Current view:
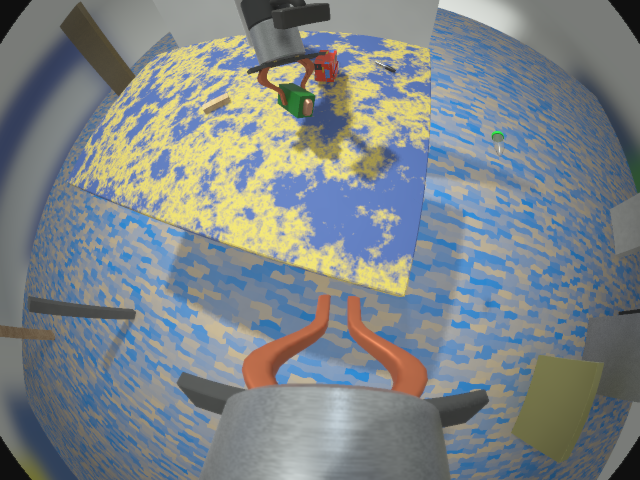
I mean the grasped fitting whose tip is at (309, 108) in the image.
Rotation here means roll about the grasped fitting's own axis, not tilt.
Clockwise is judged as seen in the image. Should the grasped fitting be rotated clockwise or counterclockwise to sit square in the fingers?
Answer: Counterclockwise
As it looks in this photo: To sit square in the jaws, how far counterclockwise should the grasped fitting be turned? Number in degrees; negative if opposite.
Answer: 12
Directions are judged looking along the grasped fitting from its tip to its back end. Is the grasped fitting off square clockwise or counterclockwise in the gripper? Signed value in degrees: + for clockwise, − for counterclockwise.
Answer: 12
